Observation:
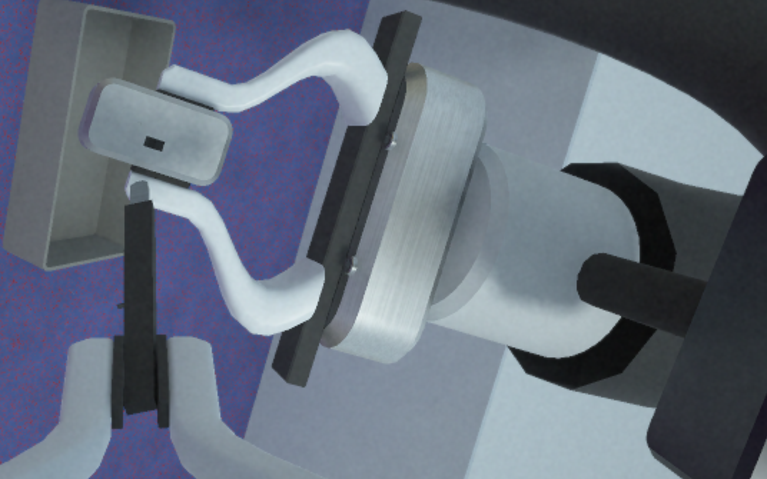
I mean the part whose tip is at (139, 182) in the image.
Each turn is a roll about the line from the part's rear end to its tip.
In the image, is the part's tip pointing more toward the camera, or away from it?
away

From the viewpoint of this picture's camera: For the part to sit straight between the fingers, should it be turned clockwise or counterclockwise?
clockwise

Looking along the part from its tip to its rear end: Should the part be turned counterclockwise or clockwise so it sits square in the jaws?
counterclockwise

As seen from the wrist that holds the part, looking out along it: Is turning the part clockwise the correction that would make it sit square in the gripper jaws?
yes
